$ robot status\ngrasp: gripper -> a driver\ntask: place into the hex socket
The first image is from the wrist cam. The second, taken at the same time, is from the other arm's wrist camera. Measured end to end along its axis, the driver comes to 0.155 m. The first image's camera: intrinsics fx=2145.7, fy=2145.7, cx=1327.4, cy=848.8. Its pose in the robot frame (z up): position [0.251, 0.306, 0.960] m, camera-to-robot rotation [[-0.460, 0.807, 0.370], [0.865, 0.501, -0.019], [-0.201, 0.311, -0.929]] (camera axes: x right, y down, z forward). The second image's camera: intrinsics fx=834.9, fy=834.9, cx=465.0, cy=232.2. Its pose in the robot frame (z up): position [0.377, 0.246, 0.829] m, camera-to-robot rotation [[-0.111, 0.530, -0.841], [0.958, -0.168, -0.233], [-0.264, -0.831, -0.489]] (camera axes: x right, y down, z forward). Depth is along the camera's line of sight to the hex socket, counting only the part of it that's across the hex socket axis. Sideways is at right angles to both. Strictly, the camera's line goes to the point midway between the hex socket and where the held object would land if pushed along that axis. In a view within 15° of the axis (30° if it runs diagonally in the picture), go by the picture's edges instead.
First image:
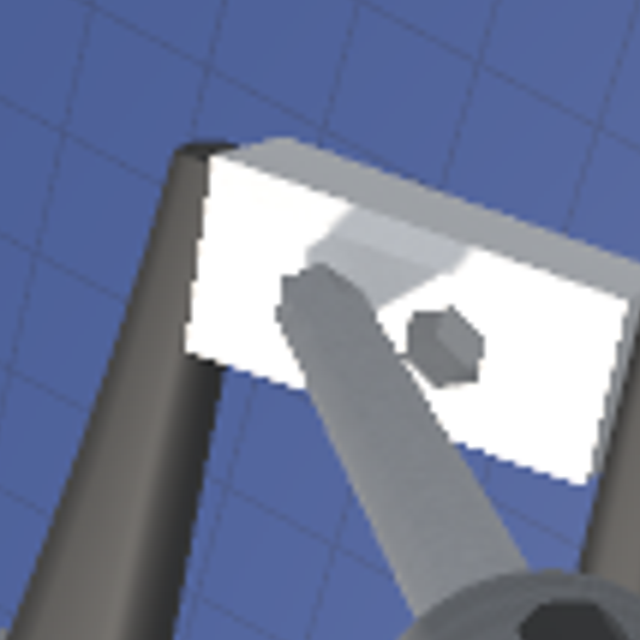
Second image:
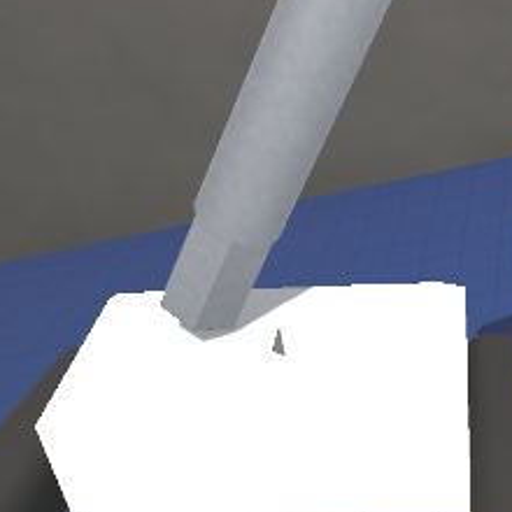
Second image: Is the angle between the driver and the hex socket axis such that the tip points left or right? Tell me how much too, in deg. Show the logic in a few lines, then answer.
Tip at (198, 308)
20 mm back along its center line: (282, 118)
If it were straight, that would be at (145, 98)
The difference has a component of 130.4 px right
At about 13.35 px/mm, that's 130.4 / 13.35 = 9.8 mm
Its rear end leans asin(9.8 / 20) = 29° that way, so its tip points left
Answer: left, 29°

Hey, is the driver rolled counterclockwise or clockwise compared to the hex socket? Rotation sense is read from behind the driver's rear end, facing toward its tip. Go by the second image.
counterclockwise

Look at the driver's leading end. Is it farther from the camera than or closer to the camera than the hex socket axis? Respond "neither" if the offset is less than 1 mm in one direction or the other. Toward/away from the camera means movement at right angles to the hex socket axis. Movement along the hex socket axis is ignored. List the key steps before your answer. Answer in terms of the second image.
The second image: tip at (198, 308), hex socket at (311, 329)
The first image: tip at (318, 303), hex socket at (441, 349)
Let g be the gap along the axis, d the offset away from the second image's camera, and s the offset to the right in the second image
s ≈ -9.2 mm
In the second image it looks 3.6 mm out along the axis: 0.79 g + 0.61 d + 0.05 s = 3.6
In the first image it looks -7.9 mm across the axis (down is positive): -0.87 d + 0.49 s = -7.9
Solving: g = 2.1 mm, d = 3.9 mm
Answer: farther
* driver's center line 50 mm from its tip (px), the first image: (422, 499)
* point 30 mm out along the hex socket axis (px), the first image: (293, 433)
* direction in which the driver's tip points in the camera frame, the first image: [-0.49, -0.46, 0.74]
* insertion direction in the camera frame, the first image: [-0.01, -0.42, 0.91]
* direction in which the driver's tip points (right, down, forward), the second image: [-0.46, 0.79, 0.40]
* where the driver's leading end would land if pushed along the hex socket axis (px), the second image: (203, 327)
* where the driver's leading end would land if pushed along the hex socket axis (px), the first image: (328, 299)
